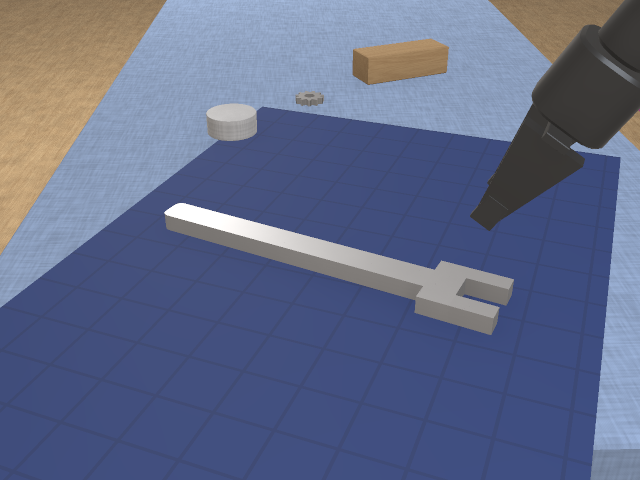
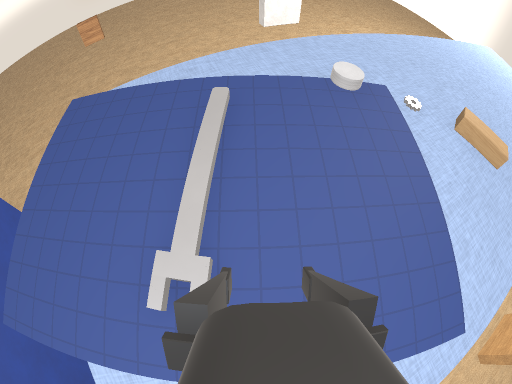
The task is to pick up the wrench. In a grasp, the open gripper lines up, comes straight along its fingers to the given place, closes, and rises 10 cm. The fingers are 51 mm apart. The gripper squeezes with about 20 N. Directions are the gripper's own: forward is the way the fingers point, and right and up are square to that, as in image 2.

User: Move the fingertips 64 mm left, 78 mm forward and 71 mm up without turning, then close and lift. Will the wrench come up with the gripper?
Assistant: Yes.

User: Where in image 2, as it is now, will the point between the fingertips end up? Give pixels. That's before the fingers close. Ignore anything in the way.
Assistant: (200, 180)

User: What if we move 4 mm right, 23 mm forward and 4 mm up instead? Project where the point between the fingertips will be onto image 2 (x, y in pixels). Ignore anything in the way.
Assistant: (270, 263)

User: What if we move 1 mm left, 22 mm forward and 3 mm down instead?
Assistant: (264, 271)

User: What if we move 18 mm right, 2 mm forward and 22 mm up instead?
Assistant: (292, 249)

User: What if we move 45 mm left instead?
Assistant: (204, 277)

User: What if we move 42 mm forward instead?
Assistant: (264, 260)

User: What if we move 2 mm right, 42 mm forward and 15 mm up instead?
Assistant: (266, 244)

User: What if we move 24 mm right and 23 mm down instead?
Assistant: (298, 304)
